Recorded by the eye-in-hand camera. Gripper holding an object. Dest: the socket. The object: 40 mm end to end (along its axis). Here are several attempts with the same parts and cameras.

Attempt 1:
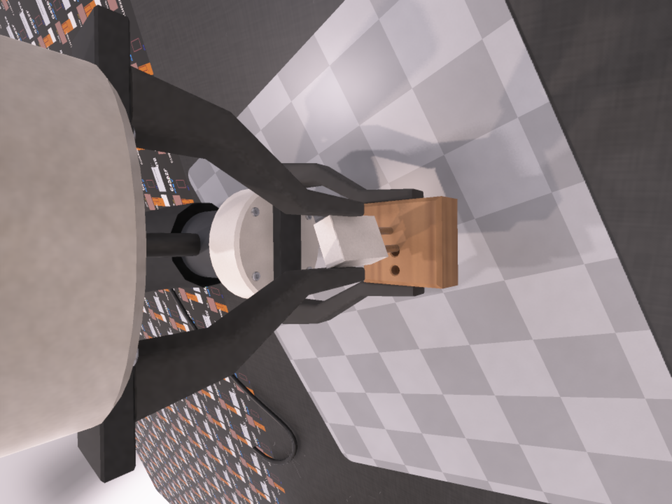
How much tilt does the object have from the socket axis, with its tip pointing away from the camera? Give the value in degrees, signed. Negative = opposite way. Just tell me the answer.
0

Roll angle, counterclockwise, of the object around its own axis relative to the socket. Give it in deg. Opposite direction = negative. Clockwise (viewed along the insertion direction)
21

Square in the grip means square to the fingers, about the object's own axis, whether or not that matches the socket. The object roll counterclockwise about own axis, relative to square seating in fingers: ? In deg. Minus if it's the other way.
21

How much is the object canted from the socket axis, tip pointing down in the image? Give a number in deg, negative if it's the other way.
-1
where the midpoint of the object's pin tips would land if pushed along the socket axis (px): (393, 239)
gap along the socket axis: 0.3 mm

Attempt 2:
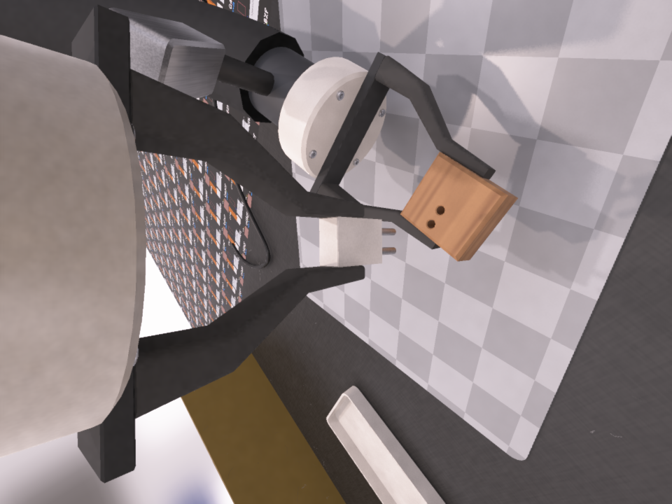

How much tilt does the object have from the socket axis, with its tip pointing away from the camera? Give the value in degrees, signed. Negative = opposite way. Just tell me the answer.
0

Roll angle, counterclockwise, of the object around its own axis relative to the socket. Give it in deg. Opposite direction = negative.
38

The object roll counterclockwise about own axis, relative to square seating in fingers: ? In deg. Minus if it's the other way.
0

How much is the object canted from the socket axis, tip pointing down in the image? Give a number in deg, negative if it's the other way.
0
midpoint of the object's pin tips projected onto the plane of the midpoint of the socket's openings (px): (426, 240)
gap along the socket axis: 29.7 mm

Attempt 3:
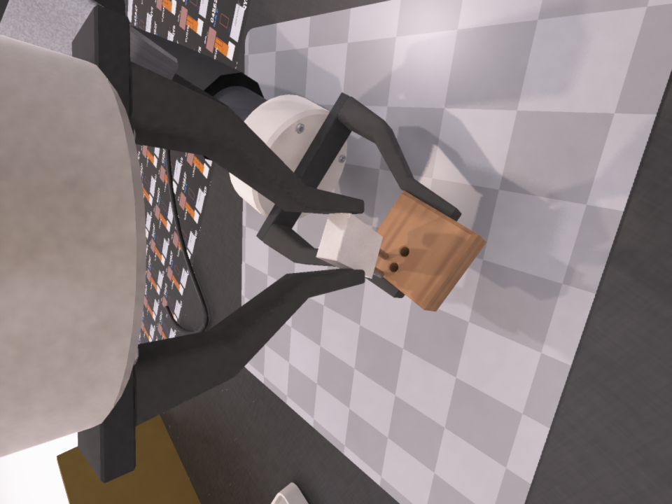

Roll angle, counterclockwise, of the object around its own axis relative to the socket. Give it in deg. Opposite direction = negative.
25

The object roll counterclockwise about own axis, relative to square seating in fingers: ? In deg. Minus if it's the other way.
-8

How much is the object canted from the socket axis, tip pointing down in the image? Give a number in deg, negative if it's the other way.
6
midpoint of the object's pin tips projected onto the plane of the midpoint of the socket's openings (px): (384, 265)
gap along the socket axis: 1.2 mm

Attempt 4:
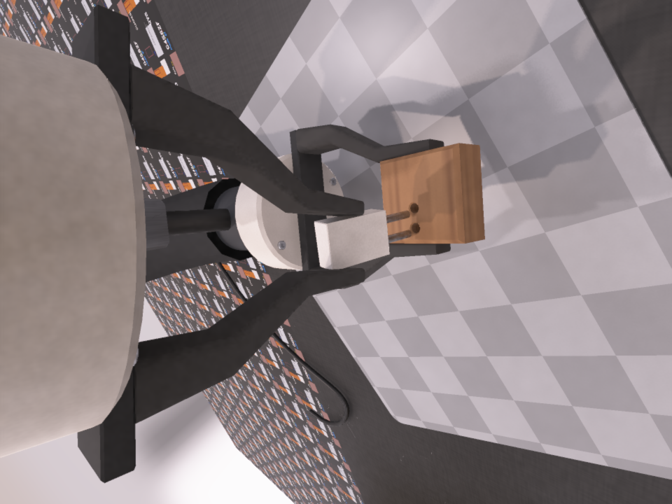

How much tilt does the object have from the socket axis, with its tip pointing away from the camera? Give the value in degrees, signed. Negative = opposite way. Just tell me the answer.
-9

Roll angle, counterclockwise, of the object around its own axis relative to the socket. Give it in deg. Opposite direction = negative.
-6

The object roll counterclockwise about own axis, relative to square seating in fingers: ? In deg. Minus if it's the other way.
-8

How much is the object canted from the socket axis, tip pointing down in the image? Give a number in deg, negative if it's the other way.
-6
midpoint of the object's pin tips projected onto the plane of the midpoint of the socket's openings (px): (410, 223)
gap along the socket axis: 1.5 mm

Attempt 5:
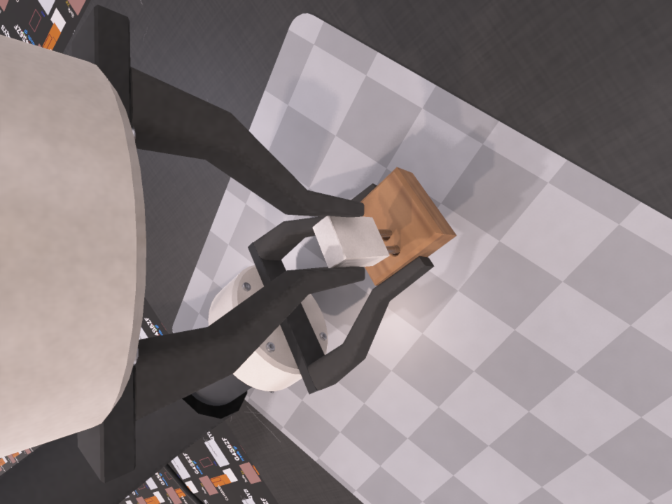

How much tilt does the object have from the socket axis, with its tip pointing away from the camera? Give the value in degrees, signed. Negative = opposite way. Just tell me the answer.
-3

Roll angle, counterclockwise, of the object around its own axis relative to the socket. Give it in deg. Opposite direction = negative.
-8

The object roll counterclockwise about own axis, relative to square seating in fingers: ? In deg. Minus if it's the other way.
28

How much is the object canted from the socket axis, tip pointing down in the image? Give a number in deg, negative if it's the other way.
-2
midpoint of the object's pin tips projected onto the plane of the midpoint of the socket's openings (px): (393, 241)
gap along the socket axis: 0.3 mm
